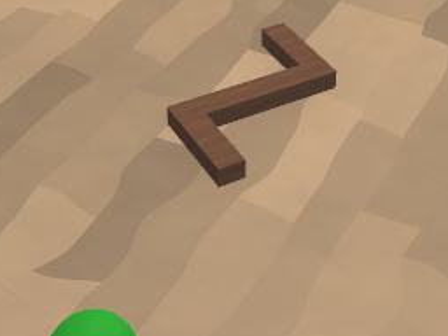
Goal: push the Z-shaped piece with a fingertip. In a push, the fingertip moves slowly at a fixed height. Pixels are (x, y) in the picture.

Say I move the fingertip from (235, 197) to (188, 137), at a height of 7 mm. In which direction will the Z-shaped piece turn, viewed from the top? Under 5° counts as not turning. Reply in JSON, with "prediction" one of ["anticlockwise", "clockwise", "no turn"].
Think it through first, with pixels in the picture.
In the picture, it goes mostly up.
The center of mass is at (254, 96).
The push's line passes left of the center of mass.
Pushing up, left of the center of mass, turns it clockwise.
Answer: {"prediction": "clockwise"}
